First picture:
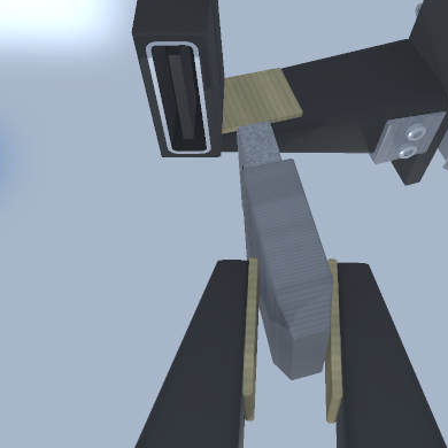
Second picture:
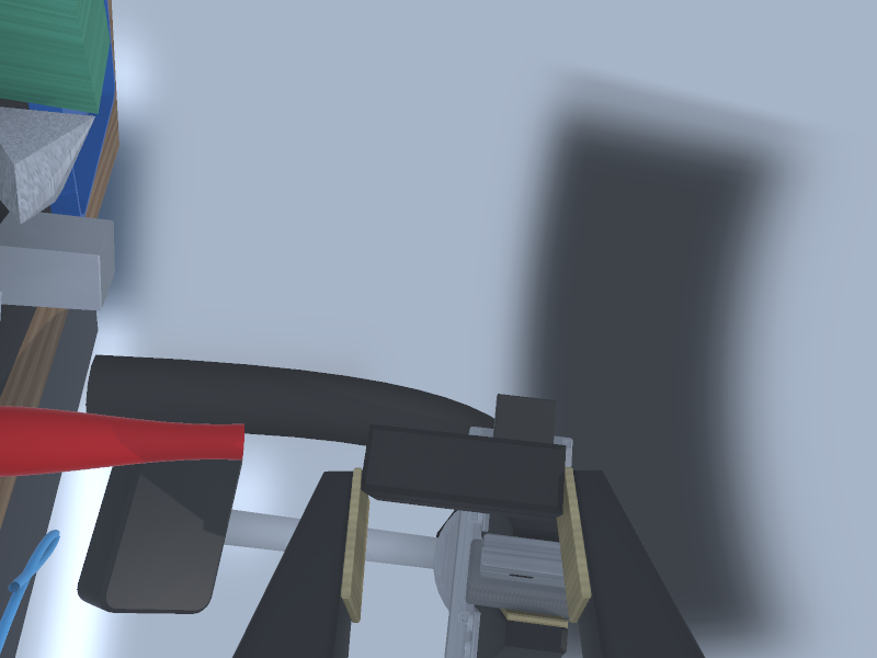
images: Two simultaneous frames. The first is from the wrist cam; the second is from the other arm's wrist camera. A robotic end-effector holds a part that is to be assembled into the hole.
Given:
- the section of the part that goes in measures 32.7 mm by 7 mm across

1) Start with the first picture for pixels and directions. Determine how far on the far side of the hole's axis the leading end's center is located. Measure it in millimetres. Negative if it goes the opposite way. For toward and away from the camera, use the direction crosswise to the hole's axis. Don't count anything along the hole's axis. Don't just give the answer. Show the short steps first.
Leading end at (254, 167), hole at (181, 103)
Gap along the axis ≈ 1.1 mm
Pushed straight in, it lands at (254, 163)
Its miss has a component of 56.2 px to the far side
Scale that way ≈ 2.78 px/mm
Offset = 56.2 / 2.78 = 20.2 mm
=> +20.2
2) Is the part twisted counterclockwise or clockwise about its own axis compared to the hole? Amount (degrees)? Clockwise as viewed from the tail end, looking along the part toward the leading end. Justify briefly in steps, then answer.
Across its leading end, its midline runs from (239, 171) to (270, 164)
Matched to the hole, that would run from (239, 171) to (270, 164)
So it's rolled about 0°
=> 0°
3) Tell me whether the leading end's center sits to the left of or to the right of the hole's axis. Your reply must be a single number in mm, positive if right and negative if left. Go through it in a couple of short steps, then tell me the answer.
Leading end at (254, 167), hole at (181, 103)
Gap along the axis ≈ 1.1 mm
Pushed straight in, it lands at (254, 163)
Its miss has a component of 75.9 px right
Scale that way ≈ 4.85 px/mm
Offset = 75.9 / 4.85 = 15.6 mm
=> +15.6
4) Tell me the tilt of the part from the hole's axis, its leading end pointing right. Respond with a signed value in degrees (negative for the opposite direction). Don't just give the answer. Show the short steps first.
Leading end at (254, 167)
30 mm back along its center line: (291, 295)
If it were straight, that would be at (253, 301)
The difference has a component of 37.4 px right
At about 5.22 px/mm, that's 37.4 / 5.22 = 7.2 mm
Its tail end leans asin(7.2 / 30) = 14° that way, so its leading end points left
=> -14
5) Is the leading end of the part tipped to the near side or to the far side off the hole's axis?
Far side
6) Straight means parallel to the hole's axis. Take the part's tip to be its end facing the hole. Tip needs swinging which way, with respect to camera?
Toward the camera.
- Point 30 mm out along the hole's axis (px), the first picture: (167, 246)
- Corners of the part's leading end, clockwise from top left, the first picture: (236, 126), (270, 119), (270, 202), (241, 208)
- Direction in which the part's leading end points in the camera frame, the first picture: [-0.25, -0.76, 0.60]
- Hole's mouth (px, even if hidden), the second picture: (465, 481)
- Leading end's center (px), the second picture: (557, 558)
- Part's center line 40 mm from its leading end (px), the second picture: (536, 595)
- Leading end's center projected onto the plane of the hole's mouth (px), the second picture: (558, 558)
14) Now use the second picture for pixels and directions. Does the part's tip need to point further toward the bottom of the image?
Yes
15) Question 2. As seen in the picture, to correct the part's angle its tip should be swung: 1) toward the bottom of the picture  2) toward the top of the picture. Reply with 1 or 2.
1
